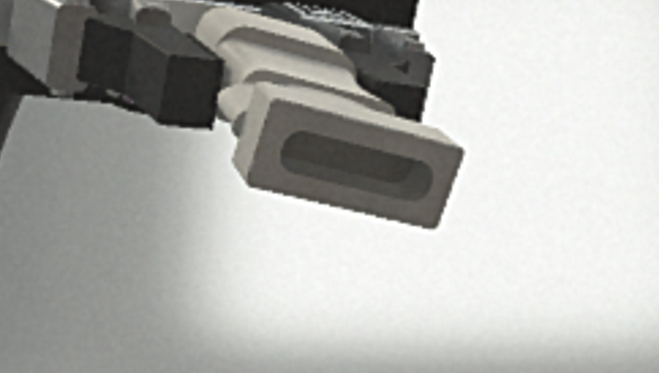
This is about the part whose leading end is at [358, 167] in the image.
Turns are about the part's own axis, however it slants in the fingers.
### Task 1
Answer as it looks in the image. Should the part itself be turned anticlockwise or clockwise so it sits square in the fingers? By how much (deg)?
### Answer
7° anticlockwise
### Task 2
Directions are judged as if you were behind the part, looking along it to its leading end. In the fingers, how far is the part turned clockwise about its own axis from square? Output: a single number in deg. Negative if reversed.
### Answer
-7
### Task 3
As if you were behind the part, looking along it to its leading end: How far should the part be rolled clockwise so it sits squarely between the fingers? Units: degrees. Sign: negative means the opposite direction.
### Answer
7
